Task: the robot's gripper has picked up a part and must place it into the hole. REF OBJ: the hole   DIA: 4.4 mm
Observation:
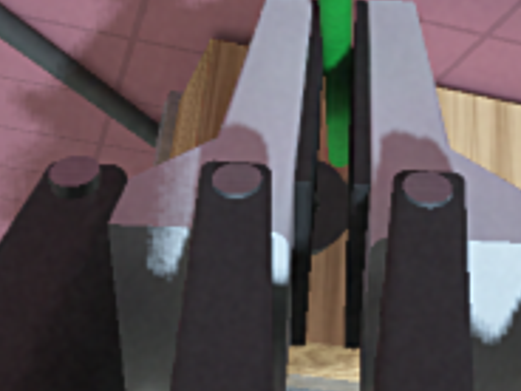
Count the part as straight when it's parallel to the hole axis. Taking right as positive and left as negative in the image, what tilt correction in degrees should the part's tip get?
-20°

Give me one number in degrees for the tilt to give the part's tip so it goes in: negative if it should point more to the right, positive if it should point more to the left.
+20°

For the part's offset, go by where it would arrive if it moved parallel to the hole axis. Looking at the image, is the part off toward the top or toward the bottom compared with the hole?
It's off toward the top of the image.

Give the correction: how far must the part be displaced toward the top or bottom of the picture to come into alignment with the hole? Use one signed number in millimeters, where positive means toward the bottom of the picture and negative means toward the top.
+3.5 mm

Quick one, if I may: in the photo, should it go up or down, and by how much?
Down, 3.5 mm
